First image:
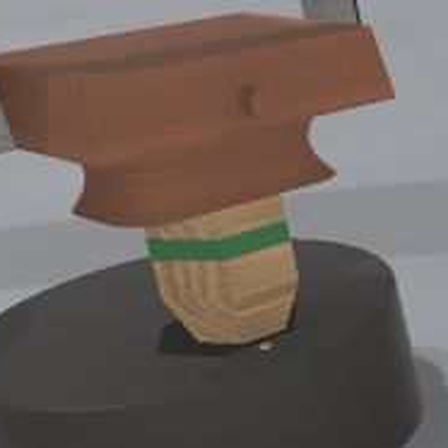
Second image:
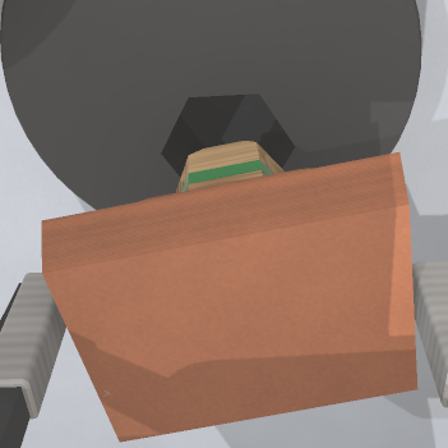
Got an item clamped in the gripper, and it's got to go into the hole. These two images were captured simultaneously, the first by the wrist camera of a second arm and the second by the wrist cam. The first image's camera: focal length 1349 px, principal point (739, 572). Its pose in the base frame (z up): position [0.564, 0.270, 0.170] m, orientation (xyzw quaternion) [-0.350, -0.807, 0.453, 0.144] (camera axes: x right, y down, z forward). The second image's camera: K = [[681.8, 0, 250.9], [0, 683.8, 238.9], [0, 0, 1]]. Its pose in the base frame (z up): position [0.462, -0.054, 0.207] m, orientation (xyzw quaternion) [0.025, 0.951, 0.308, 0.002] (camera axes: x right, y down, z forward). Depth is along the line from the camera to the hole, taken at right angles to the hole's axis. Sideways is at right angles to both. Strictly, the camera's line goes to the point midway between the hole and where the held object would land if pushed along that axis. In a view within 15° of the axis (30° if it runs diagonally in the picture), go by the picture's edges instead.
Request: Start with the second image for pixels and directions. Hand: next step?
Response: Swing the item's back end 4 degrees to the left, pivoting on its leading end. Turn it 7 degrees clockwise, as seen from its back end. Shift the item 0.9 mm to the left and 5.6 mm toward the viewer. Then guide it straight in.
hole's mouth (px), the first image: (227, 327)
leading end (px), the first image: (241, 327)
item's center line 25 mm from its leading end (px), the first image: (209, 197)
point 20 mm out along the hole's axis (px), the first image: (196, 228)
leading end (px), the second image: (231, 175)
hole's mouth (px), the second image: (228, 150)
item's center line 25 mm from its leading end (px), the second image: (237, 240)
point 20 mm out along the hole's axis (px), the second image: (226, 199)
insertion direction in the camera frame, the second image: [-0.01, -0.59, 0.81]
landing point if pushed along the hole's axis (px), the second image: (231, 172)
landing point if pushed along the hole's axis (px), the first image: (243, 333)
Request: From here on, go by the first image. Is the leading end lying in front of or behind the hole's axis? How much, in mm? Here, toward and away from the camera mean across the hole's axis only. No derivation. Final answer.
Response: 5.1 mm in front
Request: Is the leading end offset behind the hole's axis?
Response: no
